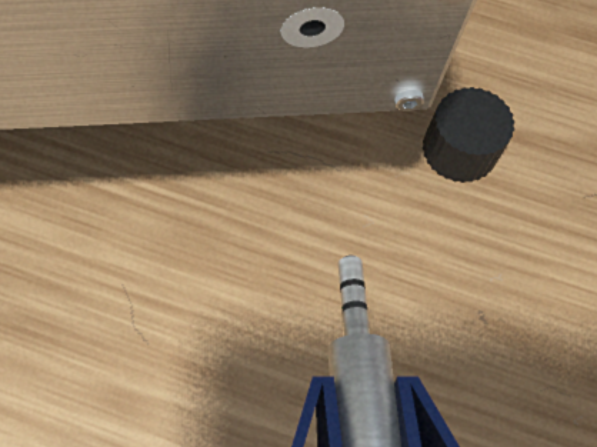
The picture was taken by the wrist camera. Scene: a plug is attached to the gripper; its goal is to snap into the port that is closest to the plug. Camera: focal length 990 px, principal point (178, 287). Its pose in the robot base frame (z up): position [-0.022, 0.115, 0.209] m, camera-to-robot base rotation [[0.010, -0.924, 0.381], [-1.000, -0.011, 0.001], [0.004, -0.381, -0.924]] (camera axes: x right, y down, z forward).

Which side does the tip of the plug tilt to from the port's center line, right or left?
Right
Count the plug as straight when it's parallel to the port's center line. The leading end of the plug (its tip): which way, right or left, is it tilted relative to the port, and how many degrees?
Right, 2°
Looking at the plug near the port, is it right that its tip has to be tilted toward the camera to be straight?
Yes
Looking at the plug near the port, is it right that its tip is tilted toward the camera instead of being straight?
No
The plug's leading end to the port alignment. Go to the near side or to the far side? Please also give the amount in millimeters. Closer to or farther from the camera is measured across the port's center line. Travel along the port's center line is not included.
Near side, 2.1 mm
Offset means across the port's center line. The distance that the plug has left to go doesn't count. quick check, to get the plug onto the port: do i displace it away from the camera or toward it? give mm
toward the camera, 2.1 mm
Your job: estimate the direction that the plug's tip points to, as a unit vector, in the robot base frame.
[0.99, 0.01, -0.12]
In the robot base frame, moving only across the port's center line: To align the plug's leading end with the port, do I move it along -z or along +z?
+z
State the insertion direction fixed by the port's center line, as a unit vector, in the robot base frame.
[1.00, 0.07, 0.00]
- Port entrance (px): (312, 28)
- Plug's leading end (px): (349, 259)
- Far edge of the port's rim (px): (313, 35)
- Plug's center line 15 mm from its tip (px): (359, 353)
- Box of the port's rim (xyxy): [299, 19, 325, 36]
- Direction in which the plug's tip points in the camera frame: [0.00, -0.87, 0.49]
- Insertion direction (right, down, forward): [-0.06, -0.92, 0.38]
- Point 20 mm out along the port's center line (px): (327, 138)
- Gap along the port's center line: 39.0 mm
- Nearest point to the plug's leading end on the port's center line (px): (342, 254)
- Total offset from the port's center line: 2.3 mm
